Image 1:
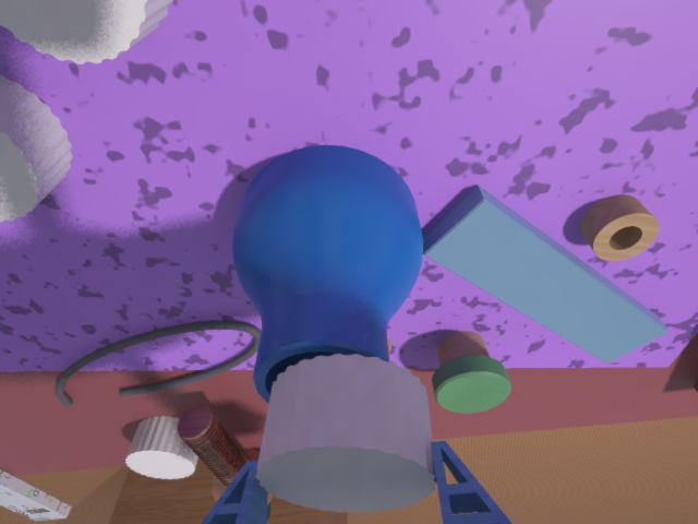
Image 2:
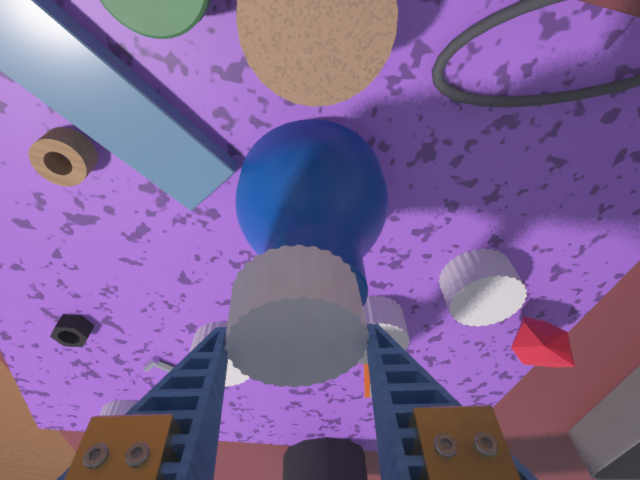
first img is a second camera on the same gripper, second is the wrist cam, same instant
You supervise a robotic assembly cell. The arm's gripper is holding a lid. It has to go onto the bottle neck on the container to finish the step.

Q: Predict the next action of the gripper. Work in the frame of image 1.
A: Swing the lid's rear end 2° to the right, pivoting on its leading end. Move the lid 7.2 mm to the left and 2.5 mm nearer to the camera. Then guide it straight on.
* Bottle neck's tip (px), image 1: (322, 386)
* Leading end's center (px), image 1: (349, 398)
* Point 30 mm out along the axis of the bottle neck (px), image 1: (316, 512)
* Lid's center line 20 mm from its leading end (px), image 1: (345, 478)
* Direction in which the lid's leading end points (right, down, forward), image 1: [0.04, -0.69, 0.73]
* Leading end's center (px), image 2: (295, 293)
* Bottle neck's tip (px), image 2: (314, 297)
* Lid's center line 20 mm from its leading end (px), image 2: (297, 343)
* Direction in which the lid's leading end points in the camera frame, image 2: [-0.08, -0.61, 0.79]
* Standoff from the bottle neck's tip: 2.0 mm
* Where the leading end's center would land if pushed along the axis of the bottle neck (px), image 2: (295, 289)
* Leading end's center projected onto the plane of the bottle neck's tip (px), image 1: (349, 391)
